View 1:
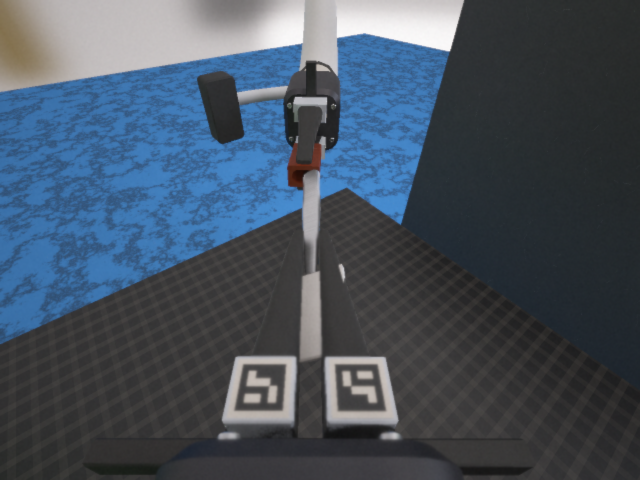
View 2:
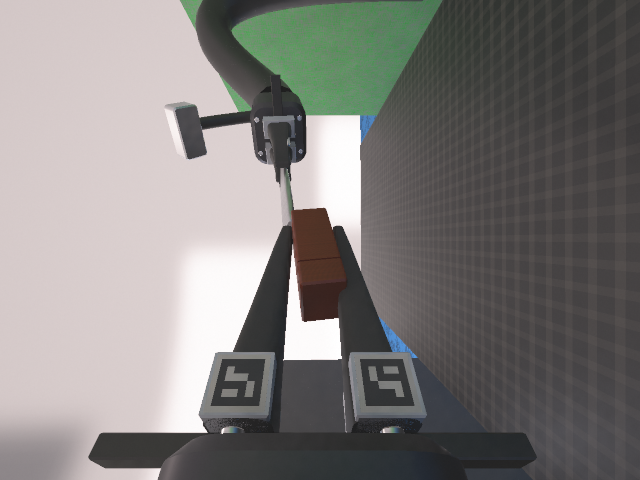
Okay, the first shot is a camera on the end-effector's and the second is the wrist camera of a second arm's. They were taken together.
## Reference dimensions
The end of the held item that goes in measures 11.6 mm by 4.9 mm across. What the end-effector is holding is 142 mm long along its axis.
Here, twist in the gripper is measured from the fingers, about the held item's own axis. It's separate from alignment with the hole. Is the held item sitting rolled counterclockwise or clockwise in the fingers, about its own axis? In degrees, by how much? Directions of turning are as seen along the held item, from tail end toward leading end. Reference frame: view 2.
24° counterclockwise

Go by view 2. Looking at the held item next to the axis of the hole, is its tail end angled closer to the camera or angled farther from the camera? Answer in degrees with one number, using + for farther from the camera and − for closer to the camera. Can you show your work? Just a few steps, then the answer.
Leading end at [289, 226]
50 mm back along its center line: [285, 187]
If it were straight, that would be at [284, 183]
The difference has a component of 3.8 px farther from the camera
At about 1.27 px/mm, that's 3.8 / 1.27 = 3.0 mm
Its tail end leans asin(3.0 / 50) = 3° that way, so its leading end points closer to the camera
Final answer: 3

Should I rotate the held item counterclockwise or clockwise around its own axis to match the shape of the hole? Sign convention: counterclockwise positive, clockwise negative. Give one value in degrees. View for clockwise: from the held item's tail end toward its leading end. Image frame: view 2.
-24

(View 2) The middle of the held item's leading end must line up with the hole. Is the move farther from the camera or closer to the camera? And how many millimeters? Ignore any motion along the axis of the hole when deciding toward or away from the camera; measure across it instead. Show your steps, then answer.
View 2: leading end at [289, 226], hole at [308, 228]
View 1: leading end at [311, 172], hole at [303, 176]
Let g be the gap along the axis, d the offset away from view 2's camera, and s the offset to the right in view 2
s ≈ -10.5 mm
In view 2 it looks 3.4 mm out along the axis: 0.62 g - 0.79 d - 0.04 s = 3.4
In view 1 it looks 5.2 mm across the axis (right is positive): 1.0 d + 0.09 s = 5.2
Solving: g = 12.6 mm, d = 6.1 mm
Final answer: 6.1 mm closer

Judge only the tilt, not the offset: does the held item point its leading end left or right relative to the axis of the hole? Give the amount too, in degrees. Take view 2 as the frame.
0°

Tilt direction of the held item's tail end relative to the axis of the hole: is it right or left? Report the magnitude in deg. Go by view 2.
0°
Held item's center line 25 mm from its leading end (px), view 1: [311, 189]
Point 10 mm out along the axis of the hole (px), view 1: [302, 182]
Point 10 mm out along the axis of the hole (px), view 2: [306, 217]
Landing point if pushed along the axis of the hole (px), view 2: [290, 240]
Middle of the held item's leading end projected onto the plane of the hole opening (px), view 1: [312, 165]
